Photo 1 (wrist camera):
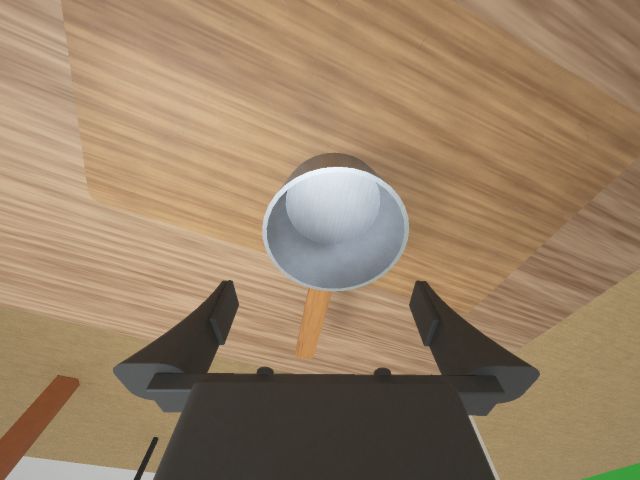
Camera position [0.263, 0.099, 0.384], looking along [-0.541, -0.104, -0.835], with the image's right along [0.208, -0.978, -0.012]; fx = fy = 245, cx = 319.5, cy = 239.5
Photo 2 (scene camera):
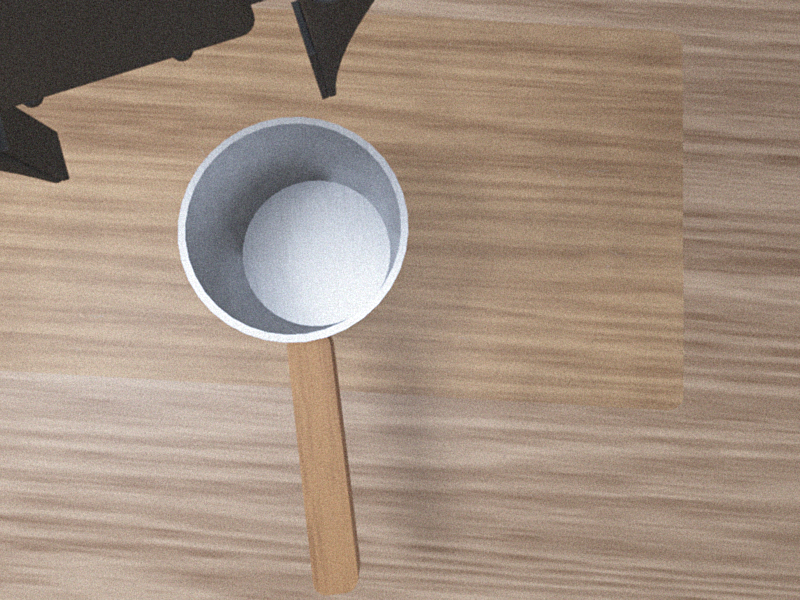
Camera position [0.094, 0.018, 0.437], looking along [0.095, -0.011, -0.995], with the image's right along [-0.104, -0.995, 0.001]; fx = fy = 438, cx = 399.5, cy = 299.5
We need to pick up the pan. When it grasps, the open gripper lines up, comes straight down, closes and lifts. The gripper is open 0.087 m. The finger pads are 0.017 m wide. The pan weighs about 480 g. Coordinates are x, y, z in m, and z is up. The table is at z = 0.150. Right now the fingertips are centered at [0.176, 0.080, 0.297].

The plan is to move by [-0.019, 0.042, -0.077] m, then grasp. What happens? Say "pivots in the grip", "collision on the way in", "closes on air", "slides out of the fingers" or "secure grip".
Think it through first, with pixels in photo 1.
Open fingertips: [210, 229] and [321, 229]
Their height above the table: 0.070 m
Way in: clear.
Between the pads: nothing. They close 0.003 m short of it.
Answer: closes on air

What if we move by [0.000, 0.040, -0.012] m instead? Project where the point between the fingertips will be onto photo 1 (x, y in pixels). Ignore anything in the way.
[248, 264]

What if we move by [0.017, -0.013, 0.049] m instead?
[379, 381]

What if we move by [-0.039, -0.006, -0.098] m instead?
[321, 245]

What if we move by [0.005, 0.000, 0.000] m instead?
[325, 285]

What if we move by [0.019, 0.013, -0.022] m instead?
[307, 232]

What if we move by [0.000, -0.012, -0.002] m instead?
[347, 293]

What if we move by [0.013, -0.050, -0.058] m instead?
[399, 229]

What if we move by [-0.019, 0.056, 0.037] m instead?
[172, 373]
